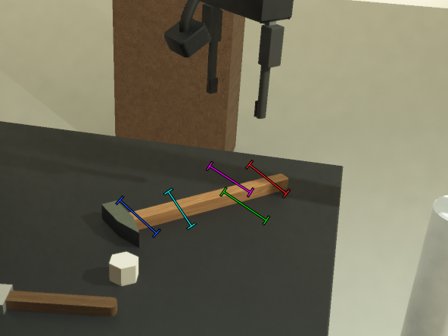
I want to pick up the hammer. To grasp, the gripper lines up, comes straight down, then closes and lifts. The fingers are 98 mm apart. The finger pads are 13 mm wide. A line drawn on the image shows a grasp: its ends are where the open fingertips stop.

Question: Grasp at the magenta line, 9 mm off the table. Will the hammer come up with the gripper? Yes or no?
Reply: No
